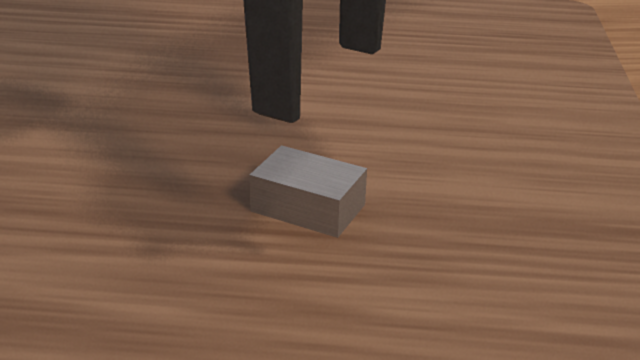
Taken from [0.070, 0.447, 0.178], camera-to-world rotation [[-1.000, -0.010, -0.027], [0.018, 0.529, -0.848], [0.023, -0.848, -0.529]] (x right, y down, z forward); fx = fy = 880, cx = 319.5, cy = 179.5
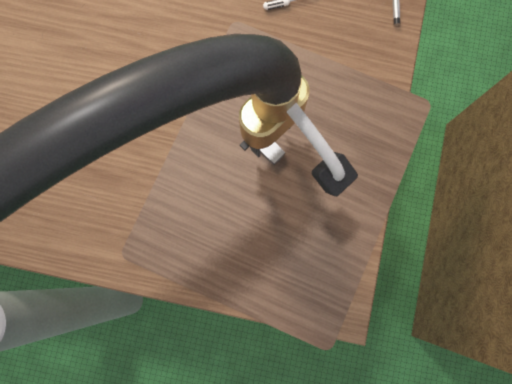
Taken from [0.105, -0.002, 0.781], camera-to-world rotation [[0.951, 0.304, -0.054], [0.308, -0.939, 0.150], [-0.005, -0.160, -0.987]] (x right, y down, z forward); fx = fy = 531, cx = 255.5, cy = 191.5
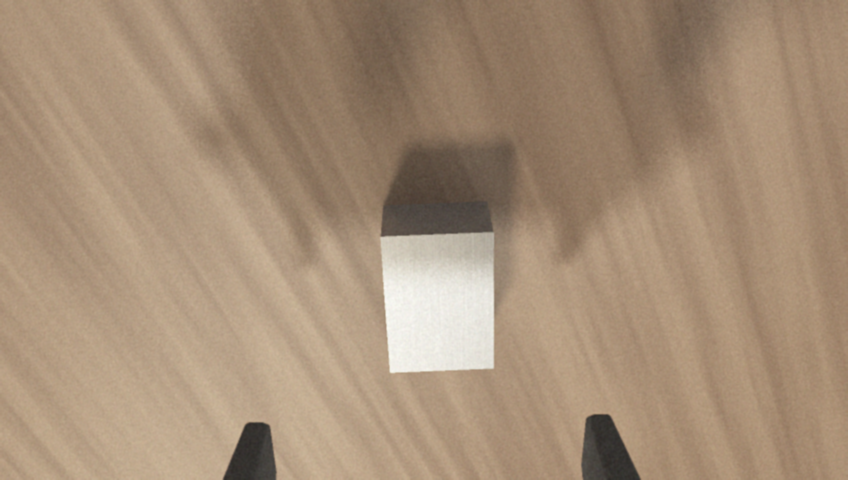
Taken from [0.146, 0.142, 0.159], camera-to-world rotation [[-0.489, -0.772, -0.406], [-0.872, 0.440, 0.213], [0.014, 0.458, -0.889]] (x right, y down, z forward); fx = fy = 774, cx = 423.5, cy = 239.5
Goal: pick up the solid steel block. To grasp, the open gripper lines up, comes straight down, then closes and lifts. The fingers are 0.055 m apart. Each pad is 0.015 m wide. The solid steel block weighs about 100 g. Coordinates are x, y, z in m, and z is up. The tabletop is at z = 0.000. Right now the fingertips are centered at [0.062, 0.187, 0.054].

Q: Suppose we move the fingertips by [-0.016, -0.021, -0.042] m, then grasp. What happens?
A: A finger hits the solid steel block on the way in.

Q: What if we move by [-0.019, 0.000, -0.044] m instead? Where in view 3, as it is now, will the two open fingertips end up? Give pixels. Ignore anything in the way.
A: [348, 374] and [579, 368]

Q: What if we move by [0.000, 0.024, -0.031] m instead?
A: [206, 391] and [456, 385]
